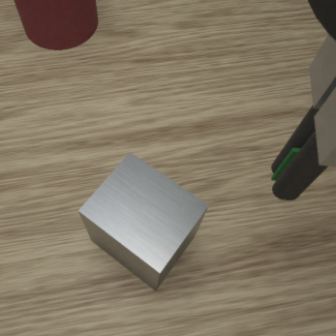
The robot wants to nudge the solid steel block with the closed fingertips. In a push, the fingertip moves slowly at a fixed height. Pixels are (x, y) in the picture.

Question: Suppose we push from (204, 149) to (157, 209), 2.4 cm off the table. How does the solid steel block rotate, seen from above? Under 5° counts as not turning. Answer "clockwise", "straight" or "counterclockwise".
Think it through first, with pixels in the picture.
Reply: In the picture, it goes mostly down.
The center of mass is at (143, 225).
The push's line passes through the center of mass.
Pushing down, through the center of mass, slides it with almost no turn.
Answer: straight
